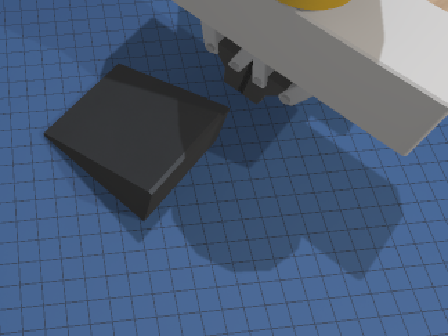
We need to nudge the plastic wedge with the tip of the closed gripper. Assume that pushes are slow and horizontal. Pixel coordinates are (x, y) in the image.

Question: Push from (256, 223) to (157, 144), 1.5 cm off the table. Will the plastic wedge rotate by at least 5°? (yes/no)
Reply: no
